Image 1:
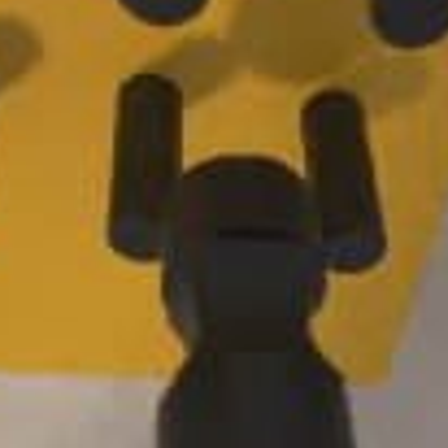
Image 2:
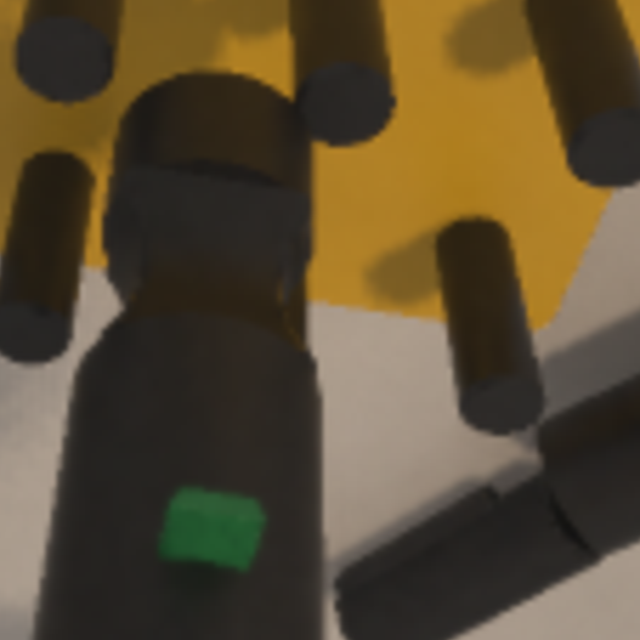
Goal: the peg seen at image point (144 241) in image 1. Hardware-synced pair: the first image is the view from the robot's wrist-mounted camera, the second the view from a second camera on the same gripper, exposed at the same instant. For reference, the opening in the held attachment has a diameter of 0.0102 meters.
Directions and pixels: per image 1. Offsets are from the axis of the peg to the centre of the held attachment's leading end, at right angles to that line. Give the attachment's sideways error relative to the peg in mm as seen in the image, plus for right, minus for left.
+12 mm

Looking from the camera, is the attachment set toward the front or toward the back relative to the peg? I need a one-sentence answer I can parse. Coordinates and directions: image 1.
It is set toward the front.

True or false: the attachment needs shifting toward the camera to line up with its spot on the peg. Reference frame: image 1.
False

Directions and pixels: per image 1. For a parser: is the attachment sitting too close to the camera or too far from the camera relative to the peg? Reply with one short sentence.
It is too close to the camera.

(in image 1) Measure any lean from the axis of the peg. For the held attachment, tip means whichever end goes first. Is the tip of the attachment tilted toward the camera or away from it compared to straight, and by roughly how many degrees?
Away from the camera, 3°
